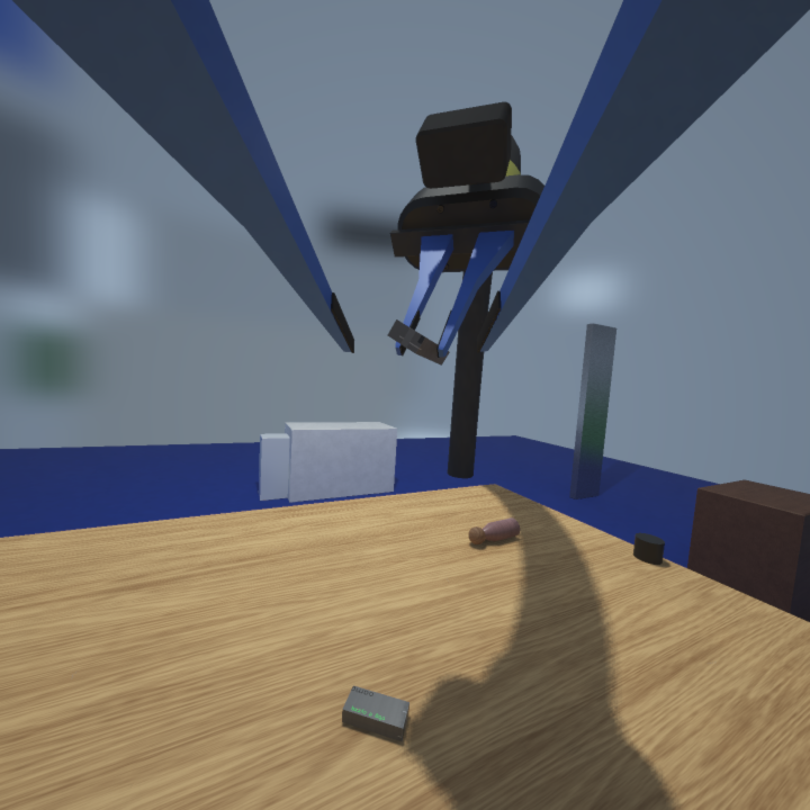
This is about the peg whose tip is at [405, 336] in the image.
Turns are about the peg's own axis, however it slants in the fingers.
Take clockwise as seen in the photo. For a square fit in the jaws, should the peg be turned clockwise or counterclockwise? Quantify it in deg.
28° counterclockwise

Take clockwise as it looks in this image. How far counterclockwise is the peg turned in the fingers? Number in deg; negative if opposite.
-28

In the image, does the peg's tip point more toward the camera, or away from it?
toward

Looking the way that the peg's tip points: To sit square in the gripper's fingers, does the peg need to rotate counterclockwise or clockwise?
clockwise
